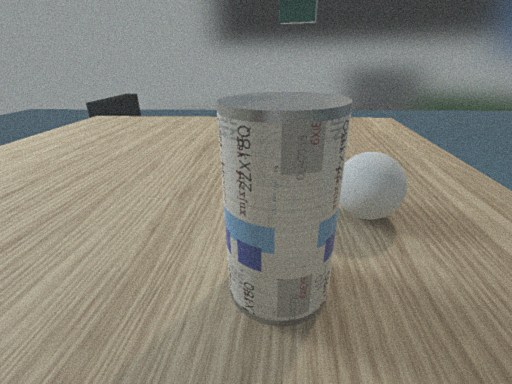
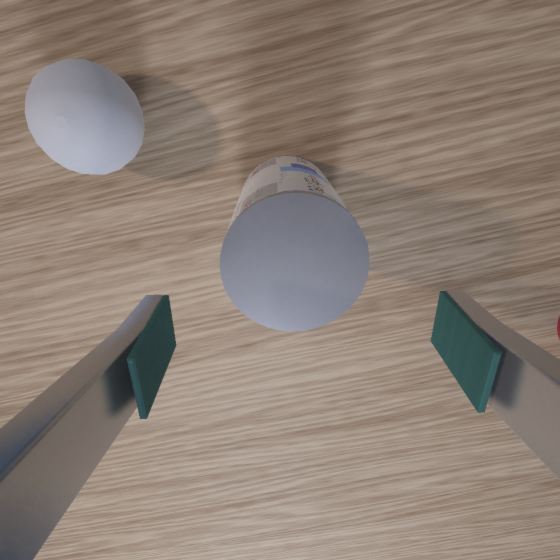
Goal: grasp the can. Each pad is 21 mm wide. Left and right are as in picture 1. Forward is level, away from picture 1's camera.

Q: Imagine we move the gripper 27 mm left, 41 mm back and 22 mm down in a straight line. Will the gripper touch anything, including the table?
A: No
